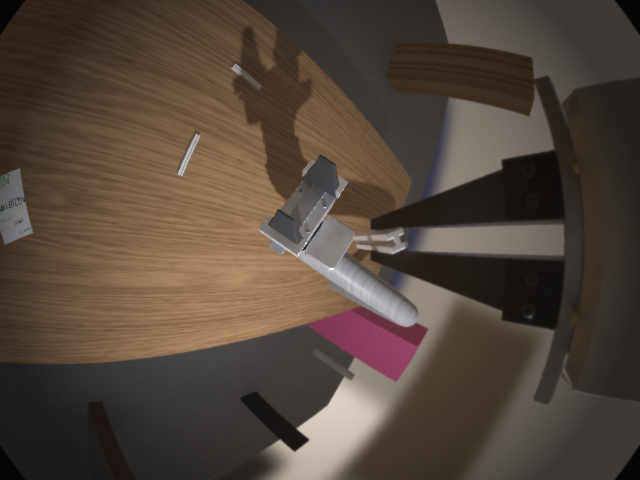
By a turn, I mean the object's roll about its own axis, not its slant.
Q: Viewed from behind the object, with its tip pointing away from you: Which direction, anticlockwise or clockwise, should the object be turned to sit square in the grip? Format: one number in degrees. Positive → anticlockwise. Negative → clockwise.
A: -21.2
